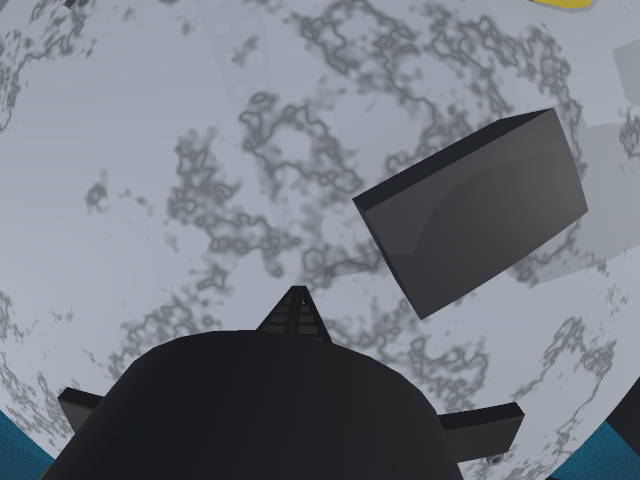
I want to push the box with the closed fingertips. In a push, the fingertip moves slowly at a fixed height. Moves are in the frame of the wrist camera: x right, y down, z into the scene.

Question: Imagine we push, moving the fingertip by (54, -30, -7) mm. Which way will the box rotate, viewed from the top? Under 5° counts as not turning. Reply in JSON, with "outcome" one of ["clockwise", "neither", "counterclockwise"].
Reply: {"outcome": "neither"}

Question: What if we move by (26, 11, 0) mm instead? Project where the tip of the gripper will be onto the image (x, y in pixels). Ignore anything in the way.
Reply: (355, 312)
